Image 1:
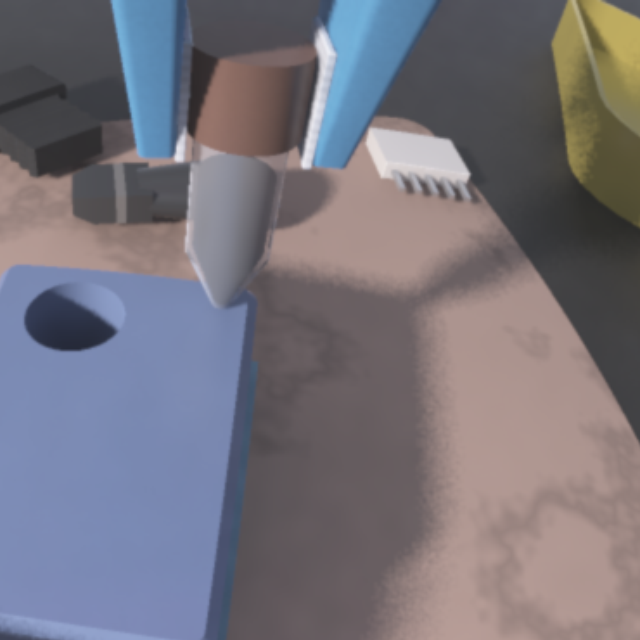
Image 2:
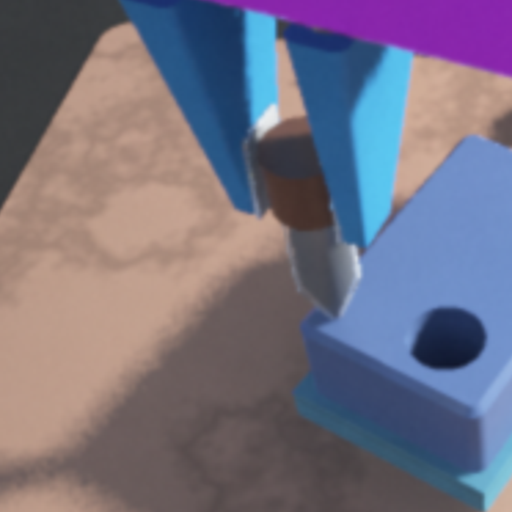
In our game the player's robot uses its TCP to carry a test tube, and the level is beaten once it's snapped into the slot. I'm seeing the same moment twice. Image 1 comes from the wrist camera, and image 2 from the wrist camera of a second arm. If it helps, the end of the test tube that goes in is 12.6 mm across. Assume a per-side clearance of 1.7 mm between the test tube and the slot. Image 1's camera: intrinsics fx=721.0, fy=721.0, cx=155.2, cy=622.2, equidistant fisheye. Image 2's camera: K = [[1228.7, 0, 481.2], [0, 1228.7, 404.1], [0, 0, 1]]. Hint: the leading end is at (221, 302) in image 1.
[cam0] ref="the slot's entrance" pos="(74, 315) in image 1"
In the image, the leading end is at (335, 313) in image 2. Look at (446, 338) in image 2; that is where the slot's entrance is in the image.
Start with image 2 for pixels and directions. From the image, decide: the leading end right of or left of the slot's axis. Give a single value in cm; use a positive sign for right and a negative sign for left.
-2.1
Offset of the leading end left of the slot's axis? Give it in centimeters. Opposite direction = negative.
2.1
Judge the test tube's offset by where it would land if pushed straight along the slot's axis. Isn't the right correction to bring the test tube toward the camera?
Yes
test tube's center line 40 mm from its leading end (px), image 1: (248, 82)
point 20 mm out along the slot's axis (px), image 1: (65, 216)
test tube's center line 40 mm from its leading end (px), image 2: (305, 171)
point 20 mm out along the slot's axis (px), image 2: (440, 272)
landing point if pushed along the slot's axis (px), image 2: (335, 314)
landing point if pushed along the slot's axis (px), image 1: (220, 304)
